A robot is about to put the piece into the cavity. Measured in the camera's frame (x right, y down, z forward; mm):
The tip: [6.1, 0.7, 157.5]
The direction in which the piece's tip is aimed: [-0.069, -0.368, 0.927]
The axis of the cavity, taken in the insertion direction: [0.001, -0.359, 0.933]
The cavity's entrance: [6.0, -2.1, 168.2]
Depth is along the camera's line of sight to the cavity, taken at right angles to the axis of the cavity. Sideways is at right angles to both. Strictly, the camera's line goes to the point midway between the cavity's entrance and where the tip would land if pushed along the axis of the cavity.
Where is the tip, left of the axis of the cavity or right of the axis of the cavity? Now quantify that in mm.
0.2 mm right

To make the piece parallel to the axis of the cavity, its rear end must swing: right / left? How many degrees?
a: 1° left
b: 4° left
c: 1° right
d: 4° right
b

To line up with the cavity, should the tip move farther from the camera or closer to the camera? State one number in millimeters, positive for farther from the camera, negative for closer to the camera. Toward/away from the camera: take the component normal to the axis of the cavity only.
1.2

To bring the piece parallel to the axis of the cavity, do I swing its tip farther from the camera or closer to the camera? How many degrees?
1° farther
